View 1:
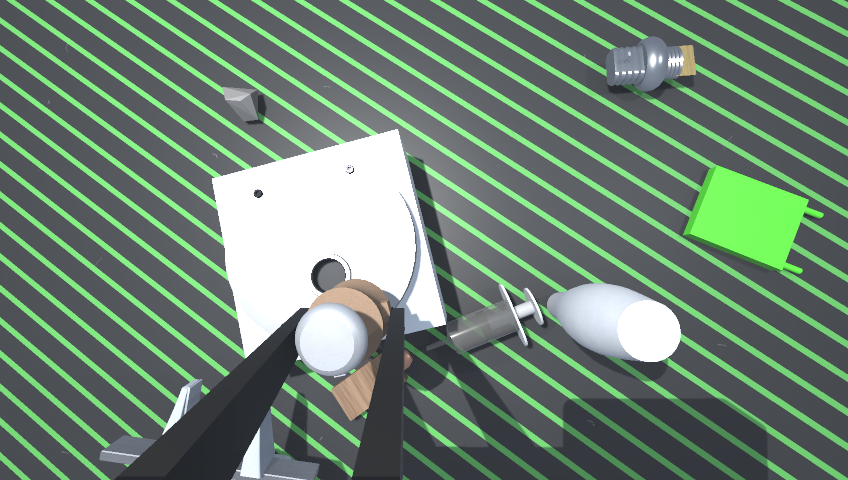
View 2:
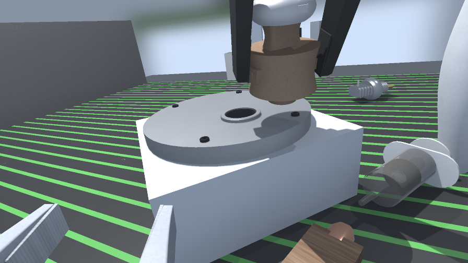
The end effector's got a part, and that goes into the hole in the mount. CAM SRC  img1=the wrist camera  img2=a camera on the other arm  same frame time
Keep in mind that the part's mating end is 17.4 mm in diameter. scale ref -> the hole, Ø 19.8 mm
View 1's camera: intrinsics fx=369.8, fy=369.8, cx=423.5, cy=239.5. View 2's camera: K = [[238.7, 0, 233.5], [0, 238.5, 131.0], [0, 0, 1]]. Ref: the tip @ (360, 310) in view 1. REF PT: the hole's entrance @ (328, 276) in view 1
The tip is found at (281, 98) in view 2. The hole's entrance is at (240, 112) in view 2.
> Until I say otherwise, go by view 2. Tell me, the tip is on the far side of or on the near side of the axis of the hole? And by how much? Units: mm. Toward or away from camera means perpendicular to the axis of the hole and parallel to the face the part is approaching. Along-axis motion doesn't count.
Near side, 12.6 mm

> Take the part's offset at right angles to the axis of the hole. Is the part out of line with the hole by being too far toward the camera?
Yes

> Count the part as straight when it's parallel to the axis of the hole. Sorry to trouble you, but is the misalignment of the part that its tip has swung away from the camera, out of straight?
Yes

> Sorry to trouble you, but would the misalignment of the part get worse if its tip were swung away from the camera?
Yes

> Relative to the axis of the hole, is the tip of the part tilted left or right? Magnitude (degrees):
Left, 1°

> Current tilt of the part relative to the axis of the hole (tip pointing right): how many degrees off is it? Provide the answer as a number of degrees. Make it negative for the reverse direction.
-1

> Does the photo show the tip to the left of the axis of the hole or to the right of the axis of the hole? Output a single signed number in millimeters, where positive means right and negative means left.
26.0

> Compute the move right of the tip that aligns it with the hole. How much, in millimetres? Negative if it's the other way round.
-26.0
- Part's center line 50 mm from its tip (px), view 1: (329, 341)
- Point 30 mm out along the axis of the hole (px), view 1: (308, 276)
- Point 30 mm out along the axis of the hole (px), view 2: (235, 65)
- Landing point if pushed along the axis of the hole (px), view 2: (282, 115)
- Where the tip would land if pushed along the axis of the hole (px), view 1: (365, 308)

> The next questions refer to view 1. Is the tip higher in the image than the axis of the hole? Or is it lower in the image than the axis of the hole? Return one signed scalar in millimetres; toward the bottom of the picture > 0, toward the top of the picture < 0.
22.2
